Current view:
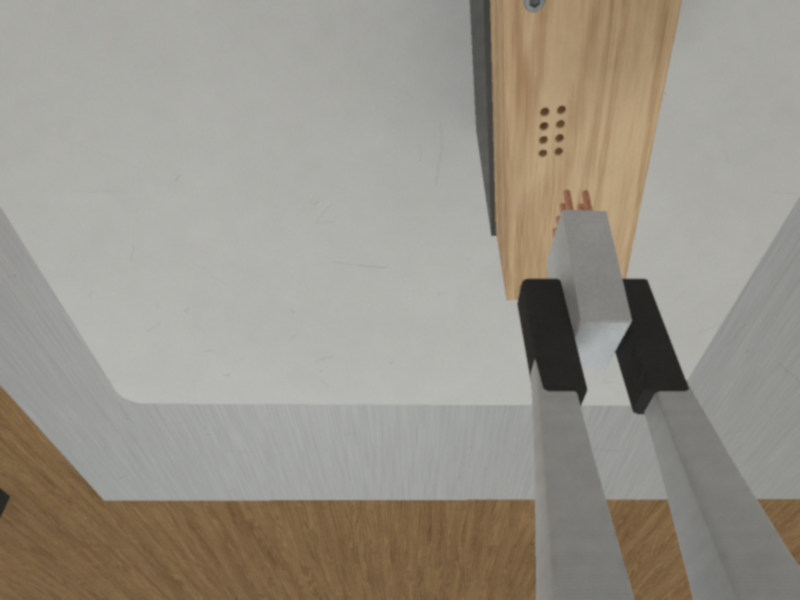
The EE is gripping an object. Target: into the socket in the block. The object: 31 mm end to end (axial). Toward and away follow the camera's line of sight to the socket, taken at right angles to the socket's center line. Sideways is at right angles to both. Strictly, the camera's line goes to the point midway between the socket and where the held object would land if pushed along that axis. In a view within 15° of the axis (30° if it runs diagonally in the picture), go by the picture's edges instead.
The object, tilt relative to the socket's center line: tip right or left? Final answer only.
right

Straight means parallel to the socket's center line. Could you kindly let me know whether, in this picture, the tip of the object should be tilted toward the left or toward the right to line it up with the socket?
The tip should be tilted toward the left.

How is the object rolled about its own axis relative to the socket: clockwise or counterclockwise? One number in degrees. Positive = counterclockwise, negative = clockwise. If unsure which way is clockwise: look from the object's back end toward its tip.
-8

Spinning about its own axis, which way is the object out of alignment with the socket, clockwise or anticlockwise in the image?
It's out clockwise.

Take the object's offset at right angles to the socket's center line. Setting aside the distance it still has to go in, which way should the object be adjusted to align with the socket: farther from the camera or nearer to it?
Nearer

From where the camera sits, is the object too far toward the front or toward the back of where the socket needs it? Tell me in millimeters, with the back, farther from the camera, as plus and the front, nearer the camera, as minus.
+3 mm

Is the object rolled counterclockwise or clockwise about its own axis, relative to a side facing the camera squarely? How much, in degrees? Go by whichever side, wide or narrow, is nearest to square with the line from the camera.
clockwise, 19 degrees

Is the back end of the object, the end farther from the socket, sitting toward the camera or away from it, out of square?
Away from it

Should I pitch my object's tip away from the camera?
Yes.

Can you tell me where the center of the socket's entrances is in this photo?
[552, 132]

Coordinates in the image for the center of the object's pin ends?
[569, 212]

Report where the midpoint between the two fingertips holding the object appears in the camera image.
[580, 291]

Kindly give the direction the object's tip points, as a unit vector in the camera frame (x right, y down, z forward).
[0.04, -0.80, 0.60]

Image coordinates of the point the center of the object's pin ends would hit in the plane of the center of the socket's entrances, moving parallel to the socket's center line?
[550, 145]

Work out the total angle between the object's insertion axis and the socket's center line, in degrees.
6 degrees
